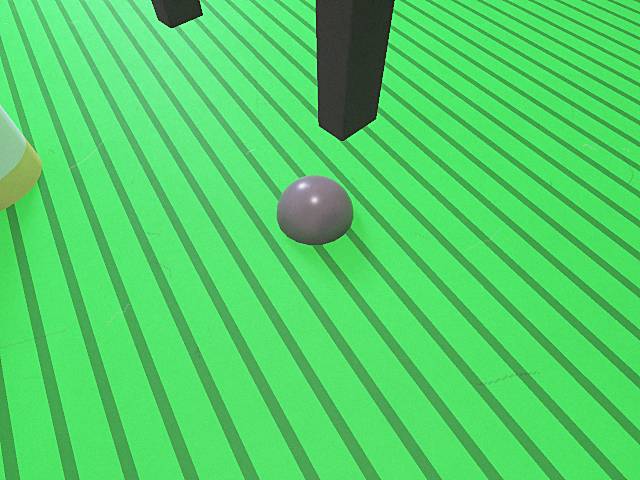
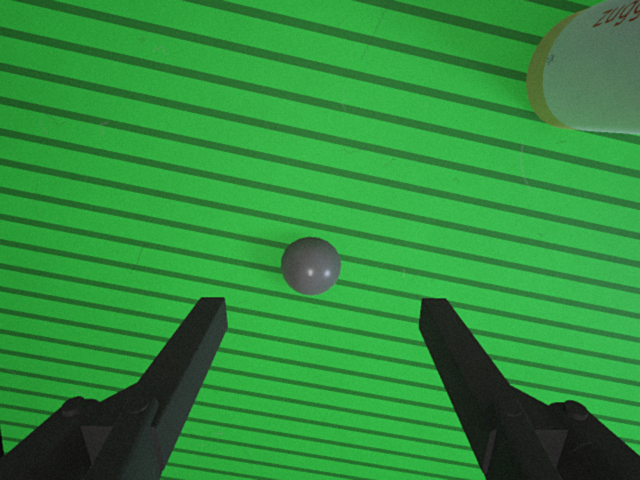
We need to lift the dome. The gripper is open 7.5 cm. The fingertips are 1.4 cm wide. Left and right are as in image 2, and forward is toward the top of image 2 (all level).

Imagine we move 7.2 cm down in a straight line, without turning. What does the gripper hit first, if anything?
Nothing
